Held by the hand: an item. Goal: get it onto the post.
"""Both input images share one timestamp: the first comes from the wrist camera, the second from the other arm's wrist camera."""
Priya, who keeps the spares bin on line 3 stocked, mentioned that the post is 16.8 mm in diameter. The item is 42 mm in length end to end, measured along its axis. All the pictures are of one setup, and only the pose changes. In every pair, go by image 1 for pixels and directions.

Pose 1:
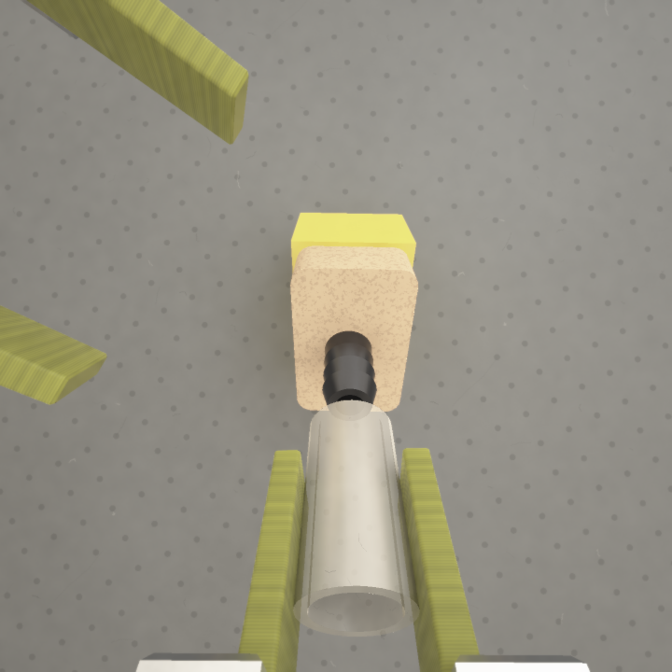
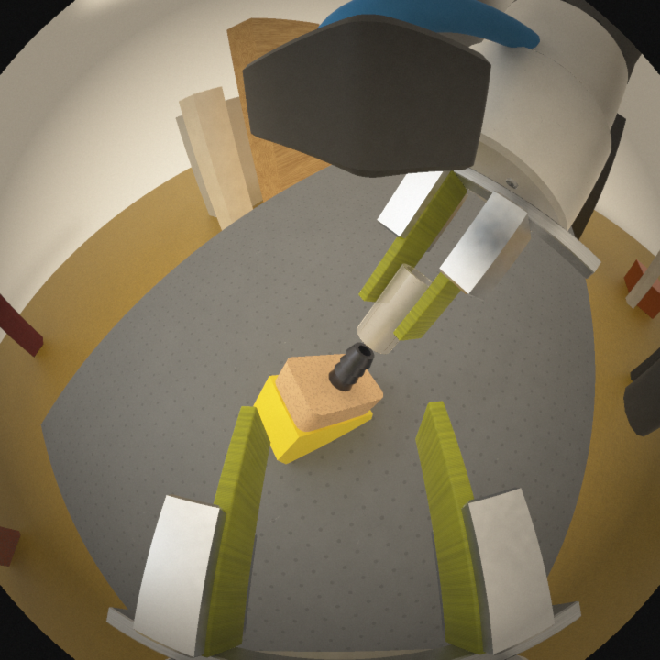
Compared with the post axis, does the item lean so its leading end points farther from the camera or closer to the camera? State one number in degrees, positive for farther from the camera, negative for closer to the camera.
0
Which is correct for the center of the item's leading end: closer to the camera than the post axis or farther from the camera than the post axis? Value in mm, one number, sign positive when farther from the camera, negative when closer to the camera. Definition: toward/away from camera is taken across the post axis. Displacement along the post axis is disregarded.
0
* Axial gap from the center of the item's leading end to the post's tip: 9 mm

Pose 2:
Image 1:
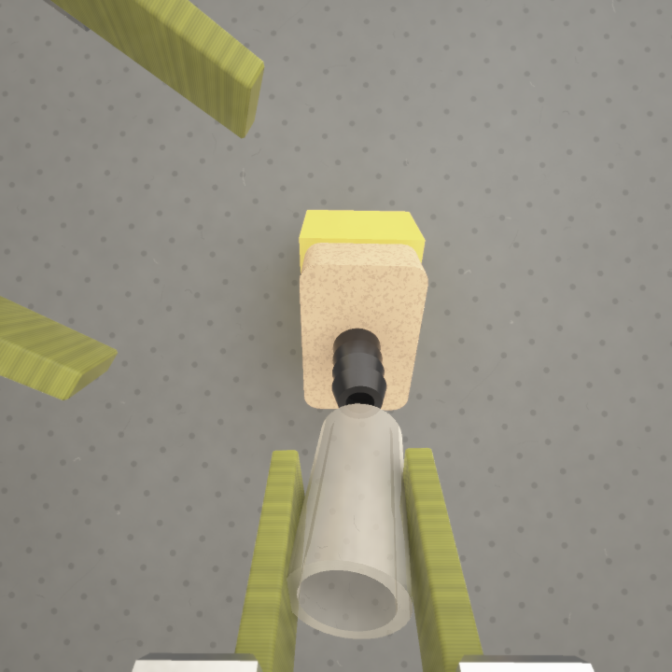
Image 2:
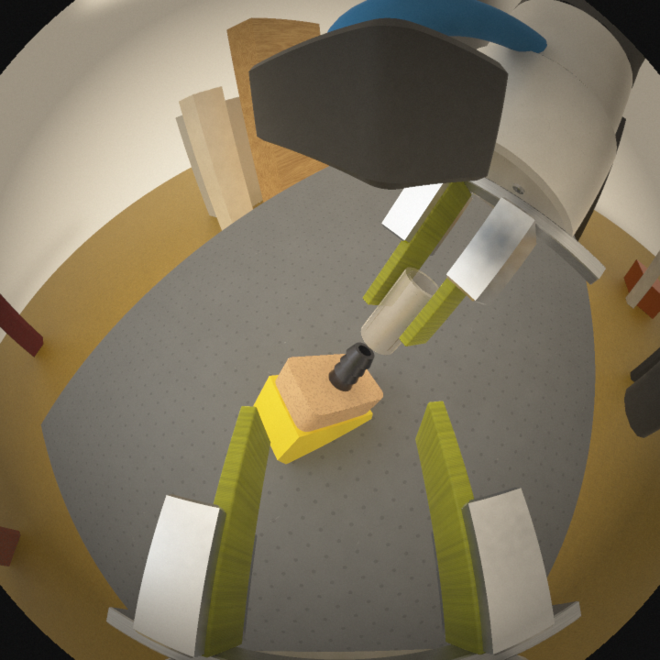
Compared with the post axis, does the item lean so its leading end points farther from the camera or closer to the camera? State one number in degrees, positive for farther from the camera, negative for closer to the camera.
+9
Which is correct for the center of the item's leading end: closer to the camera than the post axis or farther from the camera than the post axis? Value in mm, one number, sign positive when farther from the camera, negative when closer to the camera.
+4
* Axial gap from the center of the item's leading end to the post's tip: 9 mm

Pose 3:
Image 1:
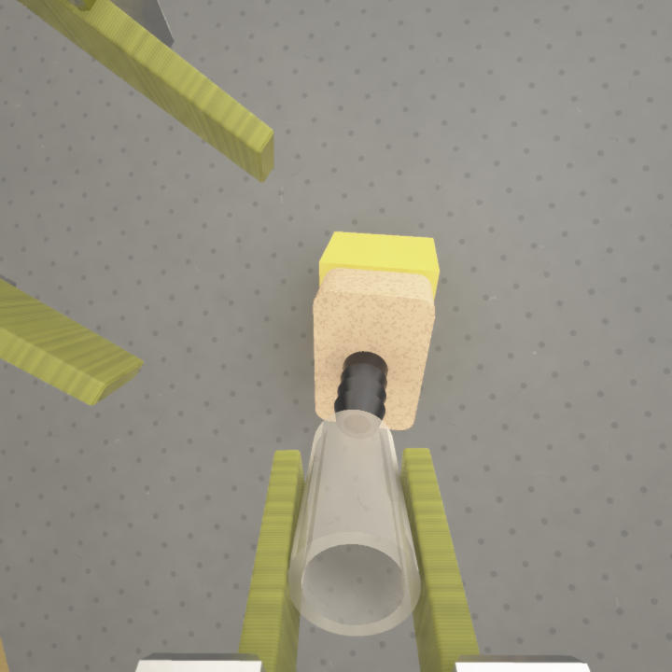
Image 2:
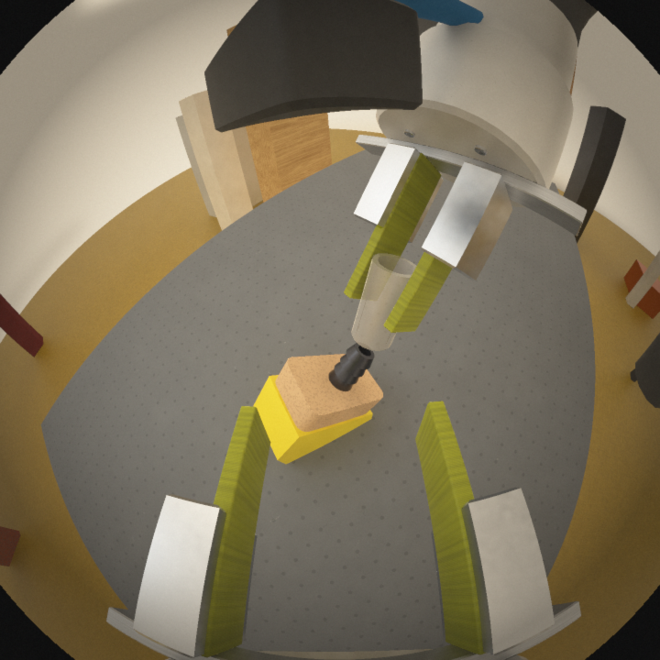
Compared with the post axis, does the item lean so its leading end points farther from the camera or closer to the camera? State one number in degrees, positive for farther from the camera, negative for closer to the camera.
+19
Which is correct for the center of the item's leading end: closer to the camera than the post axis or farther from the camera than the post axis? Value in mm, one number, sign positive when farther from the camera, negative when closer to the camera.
-4
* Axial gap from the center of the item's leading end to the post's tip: 11 mm
